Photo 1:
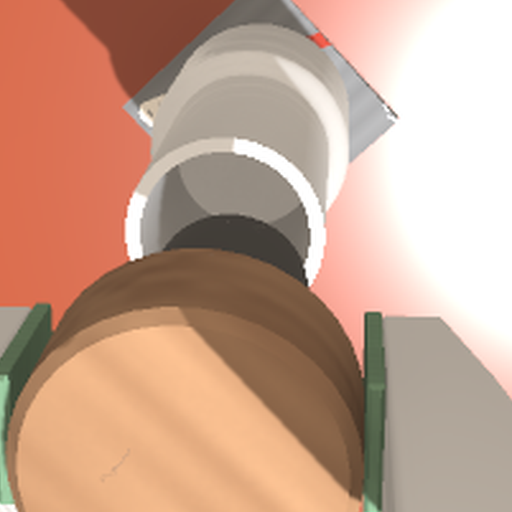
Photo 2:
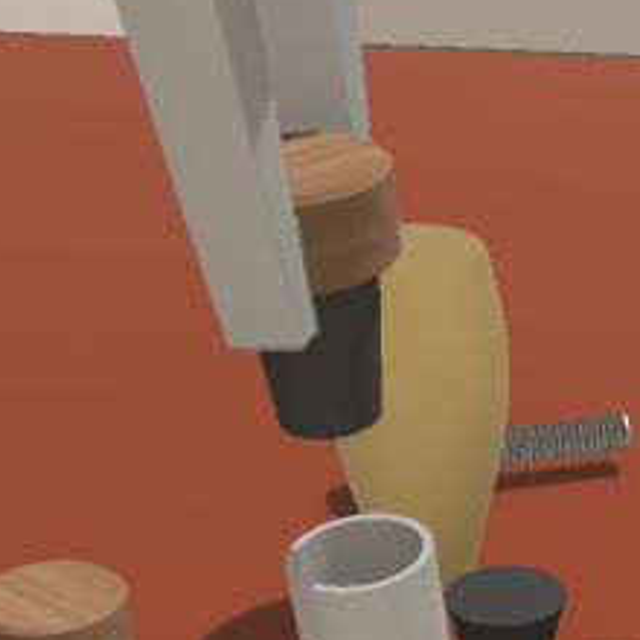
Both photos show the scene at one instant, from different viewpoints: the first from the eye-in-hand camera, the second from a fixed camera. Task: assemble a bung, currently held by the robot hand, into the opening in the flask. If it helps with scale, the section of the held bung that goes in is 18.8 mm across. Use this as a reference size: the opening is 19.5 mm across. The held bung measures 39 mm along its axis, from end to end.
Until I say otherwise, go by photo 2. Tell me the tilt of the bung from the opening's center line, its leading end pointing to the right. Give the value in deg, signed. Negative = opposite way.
-2
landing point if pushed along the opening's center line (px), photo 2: (354, 543)
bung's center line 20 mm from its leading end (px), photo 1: (209, 372)
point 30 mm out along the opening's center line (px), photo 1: (198, 327)
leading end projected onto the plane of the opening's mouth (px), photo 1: (246, 224)
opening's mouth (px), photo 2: (359, 551)
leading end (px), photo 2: (330, 414)
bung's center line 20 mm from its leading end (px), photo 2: (312, 290)
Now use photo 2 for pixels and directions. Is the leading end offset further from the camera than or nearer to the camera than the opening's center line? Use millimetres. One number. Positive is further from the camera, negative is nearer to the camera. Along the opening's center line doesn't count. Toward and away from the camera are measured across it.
+2.8
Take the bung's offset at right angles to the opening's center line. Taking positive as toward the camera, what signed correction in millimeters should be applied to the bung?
+2.8 mm
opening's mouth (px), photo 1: (224, 235)
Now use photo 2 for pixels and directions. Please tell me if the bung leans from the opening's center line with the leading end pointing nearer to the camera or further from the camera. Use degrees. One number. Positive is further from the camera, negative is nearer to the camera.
+1
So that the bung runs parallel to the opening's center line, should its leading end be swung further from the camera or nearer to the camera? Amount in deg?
1 degree nearer
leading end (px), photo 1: (231, 287)
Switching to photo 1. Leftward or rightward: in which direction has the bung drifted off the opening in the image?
Rightward
